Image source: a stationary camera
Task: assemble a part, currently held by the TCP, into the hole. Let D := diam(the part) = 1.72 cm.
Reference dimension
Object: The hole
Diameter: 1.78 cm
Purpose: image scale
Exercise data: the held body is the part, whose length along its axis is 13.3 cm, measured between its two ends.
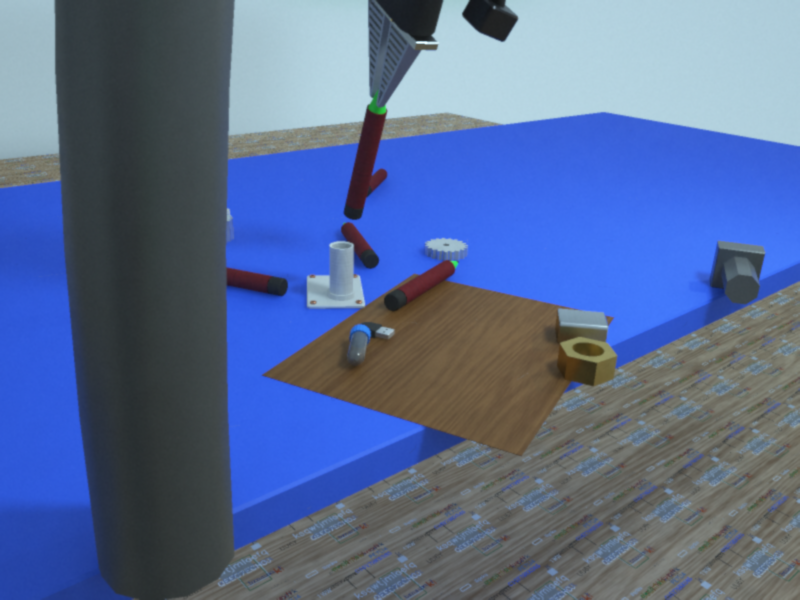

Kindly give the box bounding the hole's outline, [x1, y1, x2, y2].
[331, 242, 351, 248]
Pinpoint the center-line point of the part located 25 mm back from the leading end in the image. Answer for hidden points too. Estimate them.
[357, 192]
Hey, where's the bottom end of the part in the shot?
[352, 214]
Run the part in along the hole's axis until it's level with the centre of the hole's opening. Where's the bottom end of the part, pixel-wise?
[352, 241]
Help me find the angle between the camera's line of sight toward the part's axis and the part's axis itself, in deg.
53
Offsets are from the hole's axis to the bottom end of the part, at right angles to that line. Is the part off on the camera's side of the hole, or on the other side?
the other side
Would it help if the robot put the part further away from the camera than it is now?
No
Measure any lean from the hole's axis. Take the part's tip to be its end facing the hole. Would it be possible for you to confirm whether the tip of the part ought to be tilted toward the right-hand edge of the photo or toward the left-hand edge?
It ought to be tilted toward the right-hand edge.
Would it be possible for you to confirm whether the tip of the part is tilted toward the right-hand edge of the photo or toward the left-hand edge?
It is tilted toward the left-hand edge.
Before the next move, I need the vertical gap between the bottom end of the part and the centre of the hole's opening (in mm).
25.7
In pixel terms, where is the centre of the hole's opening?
[341, 245]
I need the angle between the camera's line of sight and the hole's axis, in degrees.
71
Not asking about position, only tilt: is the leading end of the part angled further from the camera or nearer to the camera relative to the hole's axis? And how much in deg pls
21 deg further
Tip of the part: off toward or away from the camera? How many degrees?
Away, 21°
